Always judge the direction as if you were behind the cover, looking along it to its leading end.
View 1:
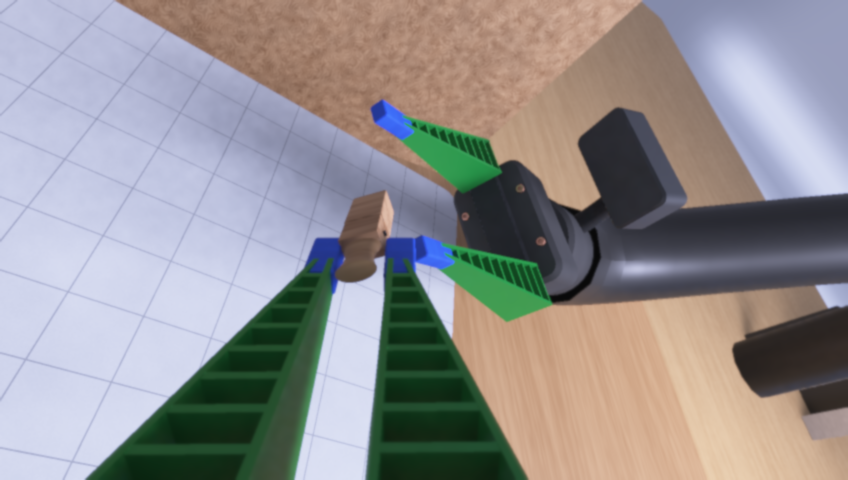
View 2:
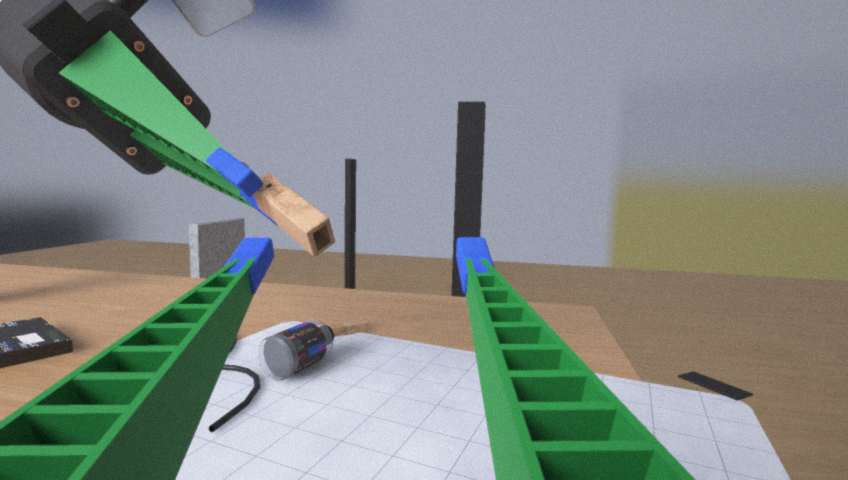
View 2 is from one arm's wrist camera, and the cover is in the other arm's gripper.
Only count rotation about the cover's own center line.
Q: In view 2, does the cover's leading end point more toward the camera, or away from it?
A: Toward

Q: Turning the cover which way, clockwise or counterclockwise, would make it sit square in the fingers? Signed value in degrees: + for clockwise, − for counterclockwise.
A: 17

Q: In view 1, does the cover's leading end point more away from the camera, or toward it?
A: Away
